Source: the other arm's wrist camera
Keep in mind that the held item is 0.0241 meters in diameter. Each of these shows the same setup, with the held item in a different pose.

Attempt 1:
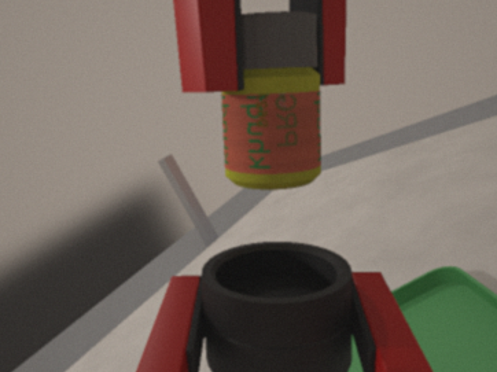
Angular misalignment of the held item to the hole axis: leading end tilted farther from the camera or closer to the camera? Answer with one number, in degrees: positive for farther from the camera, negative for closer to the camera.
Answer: 0.0

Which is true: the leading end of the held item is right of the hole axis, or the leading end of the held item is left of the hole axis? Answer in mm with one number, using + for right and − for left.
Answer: 0

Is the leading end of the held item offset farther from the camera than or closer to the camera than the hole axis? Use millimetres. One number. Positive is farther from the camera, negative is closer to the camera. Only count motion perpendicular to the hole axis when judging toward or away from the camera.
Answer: 0
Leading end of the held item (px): [273, 180]
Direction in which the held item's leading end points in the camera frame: [0.04, 0.99, 0.15]
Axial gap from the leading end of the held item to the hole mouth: 23 mm

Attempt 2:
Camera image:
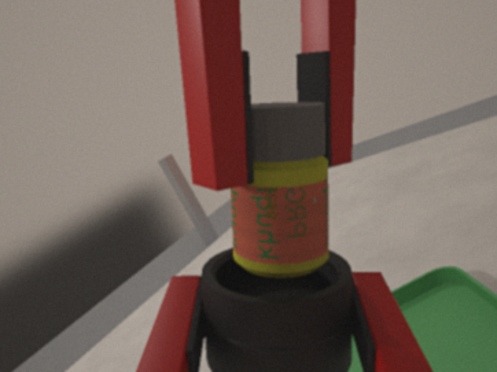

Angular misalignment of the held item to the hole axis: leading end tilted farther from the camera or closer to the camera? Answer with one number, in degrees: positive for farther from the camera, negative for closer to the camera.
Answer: -0.1

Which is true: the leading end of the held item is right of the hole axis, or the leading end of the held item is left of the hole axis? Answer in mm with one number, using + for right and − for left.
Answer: +1

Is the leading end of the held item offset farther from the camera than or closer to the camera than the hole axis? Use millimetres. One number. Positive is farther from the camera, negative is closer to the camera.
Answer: -2
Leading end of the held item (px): [281, 261]
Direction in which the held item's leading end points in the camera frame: [0.04, 0.99, 0.15]
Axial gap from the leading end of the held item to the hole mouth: 3 mm

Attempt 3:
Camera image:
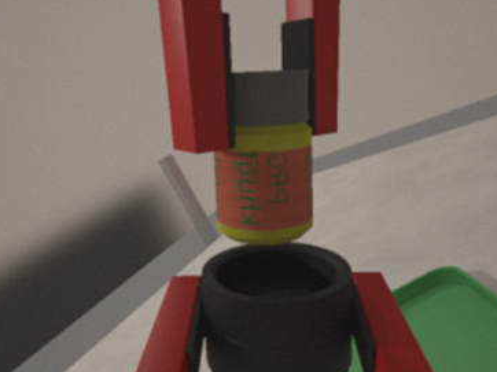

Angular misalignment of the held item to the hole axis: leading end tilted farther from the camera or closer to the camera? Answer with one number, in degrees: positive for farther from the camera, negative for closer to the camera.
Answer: 0.0

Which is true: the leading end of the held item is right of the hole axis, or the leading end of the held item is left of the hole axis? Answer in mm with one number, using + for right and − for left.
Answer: -2

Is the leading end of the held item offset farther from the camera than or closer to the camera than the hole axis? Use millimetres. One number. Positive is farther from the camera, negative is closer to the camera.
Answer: -2
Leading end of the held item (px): [265, 230]
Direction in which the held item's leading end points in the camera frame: [0.04, 0.99, 0.15]
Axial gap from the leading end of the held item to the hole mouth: 11 mm

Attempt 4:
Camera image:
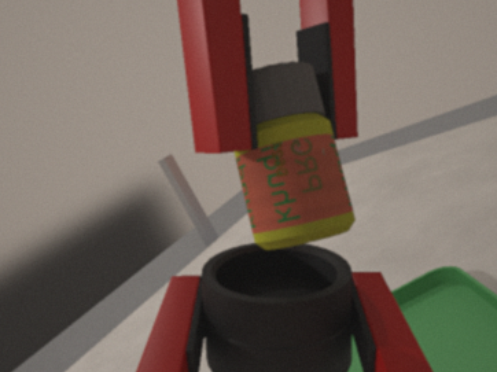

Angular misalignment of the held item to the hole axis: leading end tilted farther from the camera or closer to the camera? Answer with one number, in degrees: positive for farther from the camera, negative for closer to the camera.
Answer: -16.1

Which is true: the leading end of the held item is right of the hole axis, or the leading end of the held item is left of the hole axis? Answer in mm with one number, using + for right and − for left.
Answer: +8

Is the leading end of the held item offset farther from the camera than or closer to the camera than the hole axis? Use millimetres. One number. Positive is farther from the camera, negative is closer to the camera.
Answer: -10
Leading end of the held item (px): [306, 239]
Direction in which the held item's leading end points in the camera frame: [0.22, 0.96, -0.15]
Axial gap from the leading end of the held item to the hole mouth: 11 mm

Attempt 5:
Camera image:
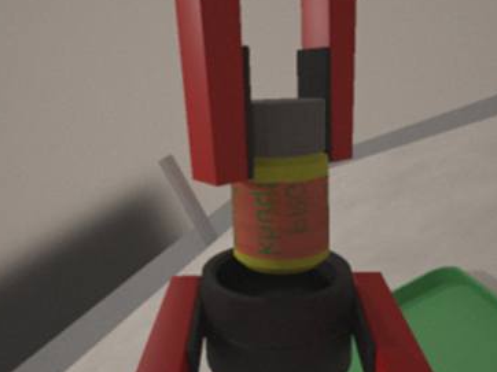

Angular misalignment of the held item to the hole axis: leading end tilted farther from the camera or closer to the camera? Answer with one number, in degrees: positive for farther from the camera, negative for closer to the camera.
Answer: 0.0

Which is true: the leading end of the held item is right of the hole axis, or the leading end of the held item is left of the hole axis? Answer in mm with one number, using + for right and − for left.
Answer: +2

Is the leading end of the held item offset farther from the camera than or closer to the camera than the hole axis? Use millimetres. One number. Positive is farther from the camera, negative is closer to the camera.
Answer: -2
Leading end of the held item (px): [281, 257]
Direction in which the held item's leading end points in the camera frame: [0.04, 0.99, 0.15]
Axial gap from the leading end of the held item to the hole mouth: 4 mm

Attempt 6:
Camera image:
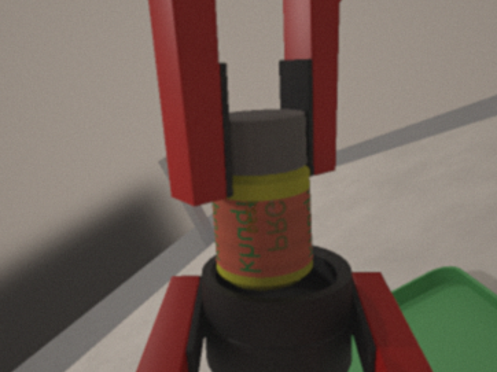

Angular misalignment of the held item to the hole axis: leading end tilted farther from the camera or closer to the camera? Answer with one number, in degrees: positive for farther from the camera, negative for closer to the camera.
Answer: +2.2

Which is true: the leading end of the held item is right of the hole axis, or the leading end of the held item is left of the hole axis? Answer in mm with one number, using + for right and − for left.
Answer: -3

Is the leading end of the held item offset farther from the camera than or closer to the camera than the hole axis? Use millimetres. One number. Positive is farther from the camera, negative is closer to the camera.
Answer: -3
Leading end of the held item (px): [265, 270]
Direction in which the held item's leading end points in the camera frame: [0.06, 0.98, 0.19]
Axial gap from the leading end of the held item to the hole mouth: 1 mm

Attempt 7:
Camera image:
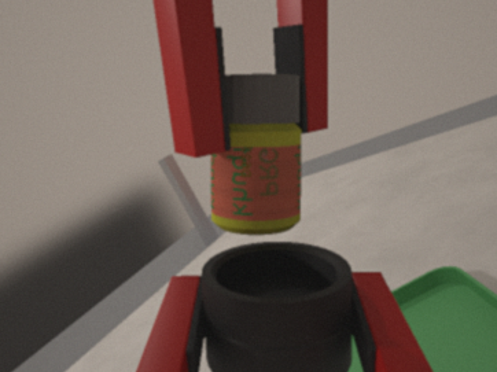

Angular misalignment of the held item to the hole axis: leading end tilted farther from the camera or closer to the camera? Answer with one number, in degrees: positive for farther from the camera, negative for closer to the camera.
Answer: -3.7

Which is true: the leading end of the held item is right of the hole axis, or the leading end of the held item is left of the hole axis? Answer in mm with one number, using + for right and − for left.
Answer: -5

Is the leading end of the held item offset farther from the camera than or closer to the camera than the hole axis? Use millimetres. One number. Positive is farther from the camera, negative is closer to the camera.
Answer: +6
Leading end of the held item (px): [255, 225]
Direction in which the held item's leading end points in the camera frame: [0.01, 1.00, 0.09]
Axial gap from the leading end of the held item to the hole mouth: 10 mm

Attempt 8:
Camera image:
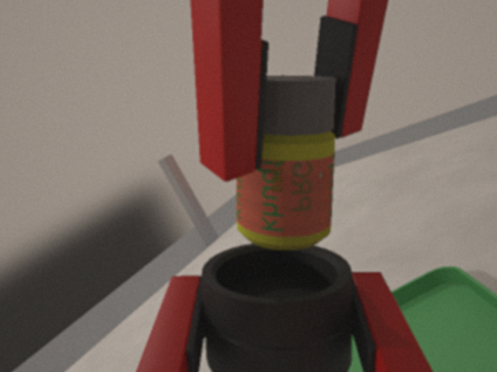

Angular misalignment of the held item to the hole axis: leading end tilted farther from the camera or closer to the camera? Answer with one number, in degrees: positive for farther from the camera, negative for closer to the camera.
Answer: +3.3

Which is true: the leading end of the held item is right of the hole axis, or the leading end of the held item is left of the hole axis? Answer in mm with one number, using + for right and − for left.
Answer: +2

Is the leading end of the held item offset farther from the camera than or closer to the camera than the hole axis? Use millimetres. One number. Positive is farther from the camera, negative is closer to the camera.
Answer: 0
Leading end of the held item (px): [283, 233]
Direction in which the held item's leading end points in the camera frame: [0.00, 0.98, 0.21]
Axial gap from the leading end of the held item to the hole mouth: 9 mm
